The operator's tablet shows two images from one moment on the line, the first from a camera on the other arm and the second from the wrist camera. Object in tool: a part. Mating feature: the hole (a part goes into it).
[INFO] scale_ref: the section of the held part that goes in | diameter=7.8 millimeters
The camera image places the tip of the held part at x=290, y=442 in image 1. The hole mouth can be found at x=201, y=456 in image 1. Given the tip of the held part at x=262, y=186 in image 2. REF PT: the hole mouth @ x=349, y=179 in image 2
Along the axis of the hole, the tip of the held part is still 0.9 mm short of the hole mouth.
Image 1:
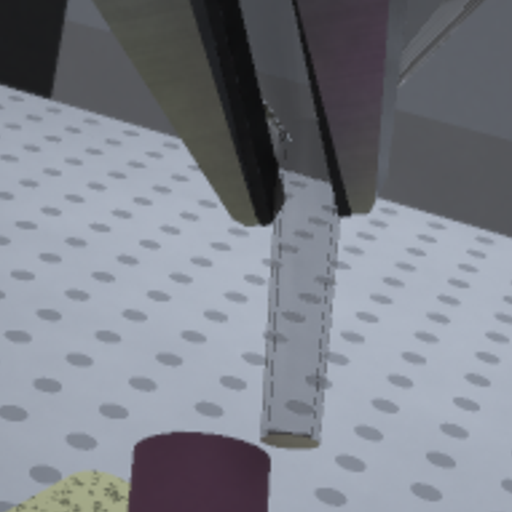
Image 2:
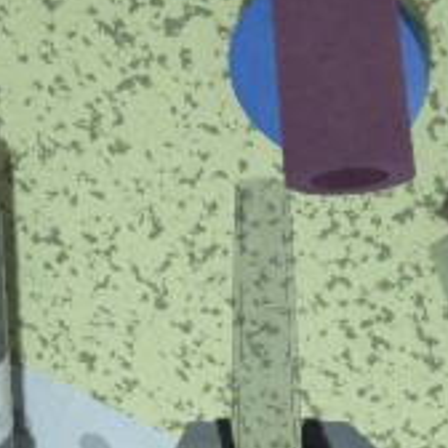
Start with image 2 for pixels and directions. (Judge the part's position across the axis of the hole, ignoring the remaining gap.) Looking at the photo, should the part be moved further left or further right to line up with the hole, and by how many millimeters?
Further right, 10.0 mm

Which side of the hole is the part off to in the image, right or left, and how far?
Left, 10.0 mm

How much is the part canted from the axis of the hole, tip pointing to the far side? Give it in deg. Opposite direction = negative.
6

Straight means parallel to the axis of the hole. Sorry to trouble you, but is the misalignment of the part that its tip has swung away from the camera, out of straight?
Yes

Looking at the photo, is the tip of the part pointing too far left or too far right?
It's pointing too far right.

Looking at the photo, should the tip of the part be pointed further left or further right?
It should be pointed further left.

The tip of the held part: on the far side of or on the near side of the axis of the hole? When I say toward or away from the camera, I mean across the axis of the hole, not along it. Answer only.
near side

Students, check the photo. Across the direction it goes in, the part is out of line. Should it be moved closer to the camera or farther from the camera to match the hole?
Farther
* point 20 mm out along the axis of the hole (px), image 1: x=213, y=296
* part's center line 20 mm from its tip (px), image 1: x=302, y=270
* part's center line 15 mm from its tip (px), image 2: x=264, y=317
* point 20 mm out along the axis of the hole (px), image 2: x=366, y=356
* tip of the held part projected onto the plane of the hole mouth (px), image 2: x=261, y=179
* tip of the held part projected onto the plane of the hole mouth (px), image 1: x=289, y=449

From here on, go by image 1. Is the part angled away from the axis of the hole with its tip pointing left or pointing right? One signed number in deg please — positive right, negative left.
-1
